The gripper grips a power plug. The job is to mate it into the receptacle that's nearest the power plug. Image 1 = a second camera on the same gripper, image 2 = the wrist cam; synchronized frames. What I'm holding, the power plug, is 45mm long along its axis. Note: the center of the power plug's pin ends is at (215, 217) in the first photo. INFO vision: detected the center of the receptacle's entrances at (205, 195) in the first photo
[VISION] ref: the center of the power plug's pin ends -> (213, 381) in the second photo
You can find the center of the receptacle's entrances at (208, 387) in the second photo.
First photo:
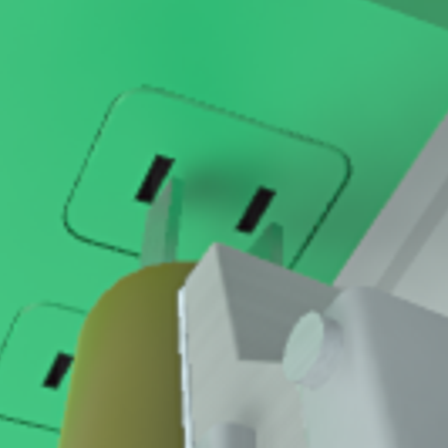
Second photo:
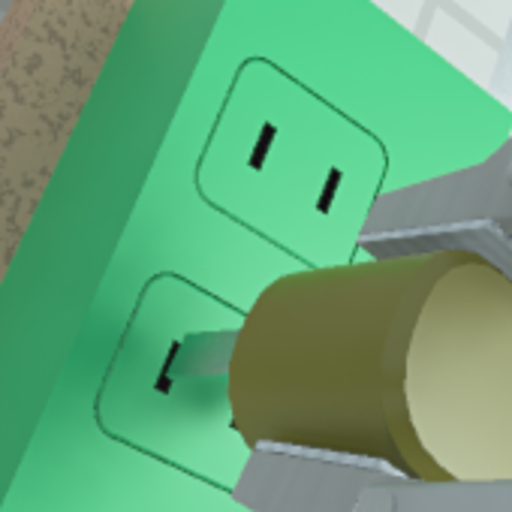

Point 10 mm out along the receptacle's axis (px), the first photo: (209, 253)
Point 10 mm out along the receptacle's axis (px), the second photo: (247, 390)
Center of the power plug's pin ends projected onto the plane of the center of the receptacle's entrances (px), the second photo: (202, 380)
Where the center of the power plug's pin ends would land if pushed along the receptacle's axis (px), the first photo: (213, 200)

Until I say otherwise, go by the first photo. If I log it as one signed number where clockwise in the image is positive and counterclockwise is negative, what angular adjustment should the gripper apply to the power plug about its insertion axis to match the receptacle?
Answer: -6°

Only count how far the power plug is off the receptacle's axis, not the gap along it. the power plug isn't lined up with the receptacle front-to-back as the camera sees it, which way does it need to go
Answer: forward, toward the camera

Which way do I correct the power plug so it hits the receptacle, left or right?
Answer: left

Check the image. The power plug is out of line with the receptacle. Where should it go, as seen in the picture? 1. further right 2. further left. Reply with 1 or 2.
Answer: 2

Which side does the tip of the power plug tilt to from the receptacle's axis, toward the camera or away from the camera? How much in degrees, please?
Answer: Toward, 2°

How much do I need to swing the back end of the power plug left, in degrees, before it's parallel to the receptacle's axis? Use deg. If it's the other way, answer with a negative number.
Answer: -6

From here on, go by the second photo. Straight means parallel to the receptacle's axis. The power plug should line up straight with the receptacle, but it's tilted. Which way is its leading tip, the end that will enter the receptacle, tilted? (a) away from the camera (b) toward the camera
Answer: b

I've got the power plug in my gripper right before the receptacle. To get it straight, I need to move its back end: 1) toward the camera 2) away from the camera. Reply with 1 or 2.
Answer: 1

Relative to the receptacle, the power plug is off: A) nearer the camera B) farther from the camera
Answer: A

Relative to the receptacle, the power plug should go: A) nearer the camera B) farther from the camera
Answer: B
